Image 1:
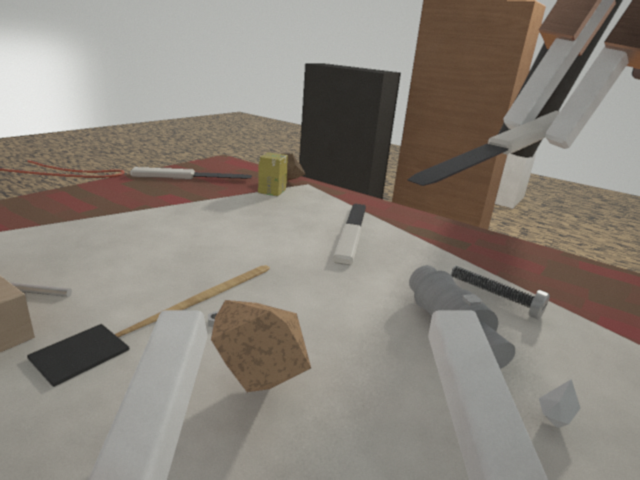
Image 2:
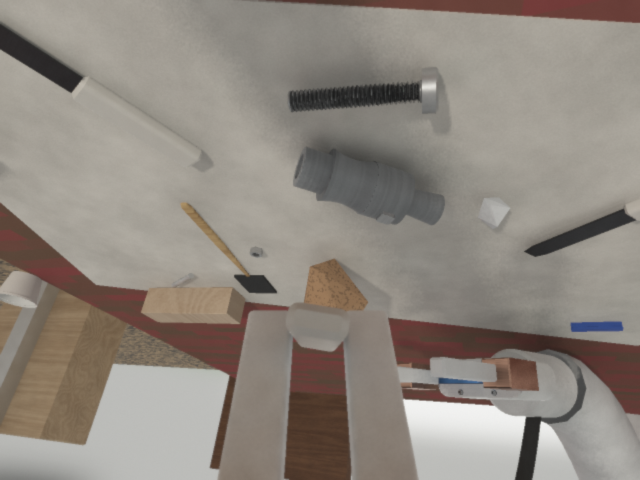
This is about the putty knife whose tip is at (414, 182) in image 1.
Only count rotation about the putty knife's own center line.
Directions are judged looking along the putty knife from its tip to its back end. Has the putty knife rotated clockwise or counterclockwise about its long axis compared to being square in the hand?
Counterclockwise

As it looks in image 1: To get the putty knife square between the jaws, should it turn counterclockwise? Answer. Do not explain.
No

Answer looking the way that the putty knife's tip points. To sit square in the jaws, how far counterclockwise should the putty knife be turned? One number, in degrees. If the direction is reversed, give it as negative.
+9
